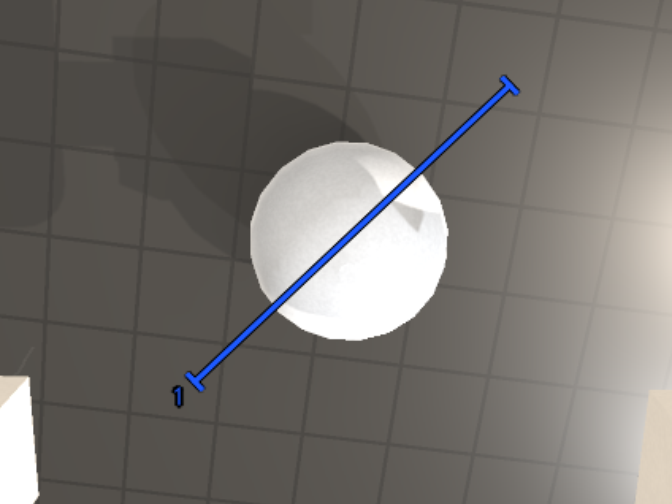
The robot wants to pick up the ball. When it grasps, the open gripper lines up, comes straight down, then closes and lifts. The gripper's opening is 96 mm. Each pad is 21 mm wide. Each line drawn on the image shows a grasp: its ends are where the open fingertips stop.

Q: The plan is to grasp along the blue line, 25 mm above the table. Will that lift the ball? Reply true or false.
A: true
